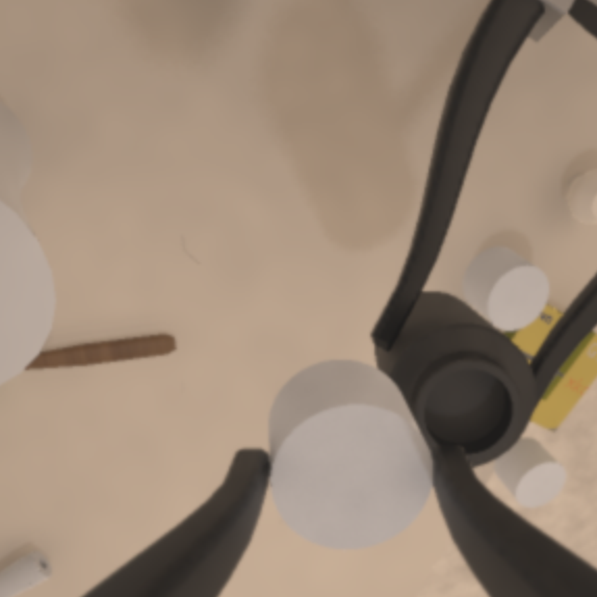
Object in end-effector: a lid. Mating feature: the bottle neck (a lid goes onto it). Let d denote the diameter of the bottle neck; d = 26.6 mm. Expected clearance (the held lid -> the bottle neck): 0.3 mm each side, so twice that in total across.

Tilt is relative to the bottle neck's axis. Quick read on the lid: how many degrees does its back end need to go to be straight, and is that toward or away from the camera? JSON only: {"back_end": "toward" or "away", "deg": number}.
{"back_end": "toward", "deg": 8.8}

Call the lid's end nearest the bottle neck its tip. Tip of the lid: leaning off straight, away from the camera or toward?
Toward

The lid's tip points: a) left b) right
a

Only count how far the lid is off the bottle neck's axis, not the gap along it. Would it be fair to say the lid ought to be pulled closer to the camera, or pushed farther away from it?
pushed

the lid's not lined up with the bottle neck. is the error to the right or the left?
to the left

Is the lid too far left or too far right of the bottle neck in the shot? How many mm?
Left, 30 mm
